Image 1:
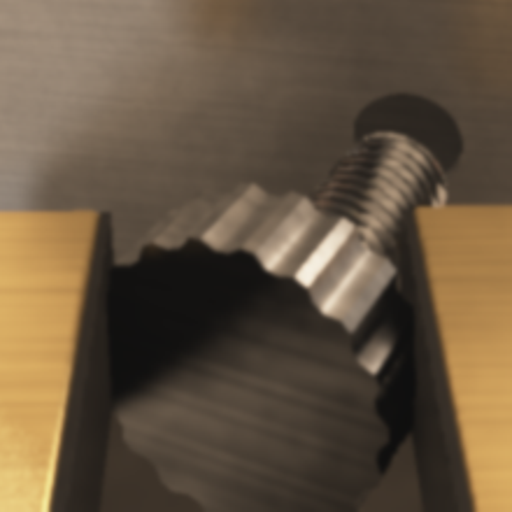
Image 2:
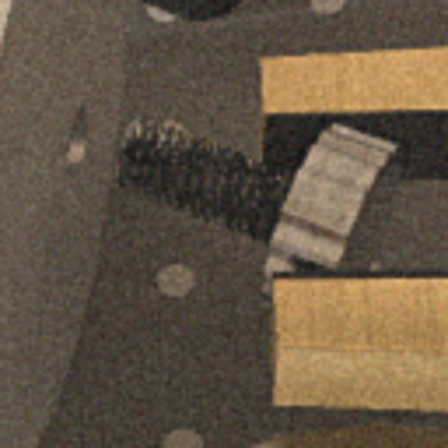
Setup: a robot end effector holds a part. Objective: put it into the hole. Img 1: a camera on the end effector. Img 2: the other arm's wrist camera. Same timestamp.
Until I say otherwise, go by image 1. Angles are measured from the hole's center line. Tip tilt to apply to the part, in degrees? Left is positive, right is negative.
+15.1°

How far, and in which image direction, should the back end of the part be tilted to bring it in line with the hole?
15.1° to the right

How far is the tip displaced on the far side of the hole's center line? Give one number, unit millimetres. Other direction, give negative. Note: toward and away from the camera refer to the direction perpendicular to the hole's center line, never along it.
0
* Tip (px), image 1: (397, 180)
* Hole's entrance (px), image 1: (406, 143)
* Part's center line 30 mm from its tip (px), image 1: (243, 374)
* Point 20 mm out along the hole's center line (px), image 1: (380, 266)
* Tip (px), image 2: (129, 151)
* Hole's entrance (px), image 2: (77, 143)
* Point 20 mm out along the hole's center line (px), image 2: (231, 166)
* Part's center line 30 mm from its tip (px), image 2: (350, 234)
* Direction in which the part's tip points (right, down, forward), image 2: [-0.86, -0.33, 0.38]
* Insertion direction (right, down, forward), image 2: [-0.96, -0.14, 0.23]
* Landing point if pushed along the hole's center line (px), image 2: (77, 143)
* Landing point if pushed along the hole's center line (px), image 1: (405, 142)

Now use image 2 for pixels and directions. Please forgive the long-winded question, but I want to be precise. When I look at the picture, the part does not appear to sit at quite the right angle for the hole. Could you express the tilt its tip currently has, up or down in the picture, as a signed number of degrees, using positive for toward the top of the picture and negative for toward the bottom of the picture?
+11.8°

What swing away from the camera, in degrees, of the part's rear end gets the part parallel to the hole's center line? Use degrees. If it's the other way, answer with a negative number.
9.7
